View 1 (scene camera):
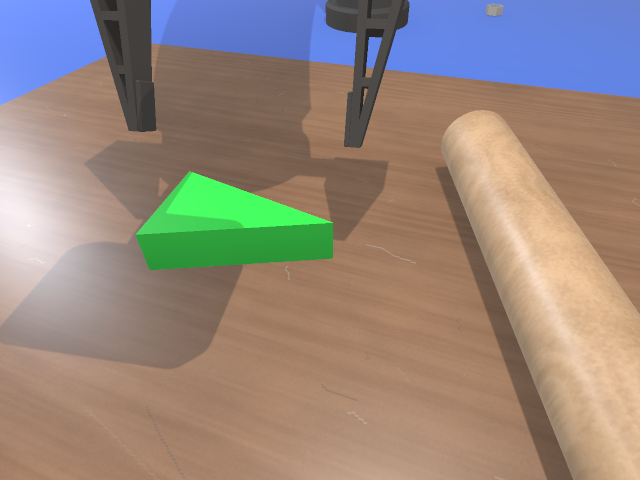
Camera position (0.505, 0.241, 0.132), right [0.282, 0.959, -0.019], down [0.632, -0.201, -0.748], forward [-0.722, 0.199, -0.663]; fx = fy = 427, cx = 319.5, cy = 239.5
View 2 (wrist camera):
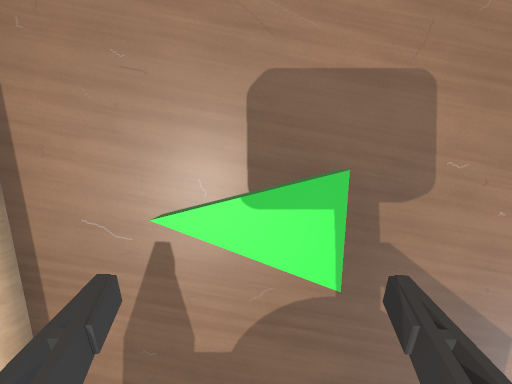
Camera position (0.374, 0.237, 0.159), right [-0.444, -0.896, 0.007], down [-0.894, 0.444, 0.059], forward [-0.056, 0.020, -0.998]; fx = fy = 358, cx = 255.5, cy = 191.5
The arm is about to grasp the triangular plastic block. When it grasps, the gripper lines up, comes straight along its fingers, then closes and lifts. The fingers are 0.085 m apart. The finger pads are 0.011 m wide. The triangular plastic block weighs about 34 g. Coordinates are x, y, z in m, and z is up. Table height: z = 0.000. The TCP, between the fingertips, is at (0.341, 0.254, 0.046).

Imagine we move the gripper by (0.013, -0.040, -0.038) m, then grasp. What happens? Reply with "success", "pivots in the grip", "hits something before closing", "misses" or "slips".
hits something before closing

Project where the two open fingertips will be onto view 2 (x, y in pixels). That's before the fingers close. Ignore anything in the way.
(223, 189) and (424, 190)
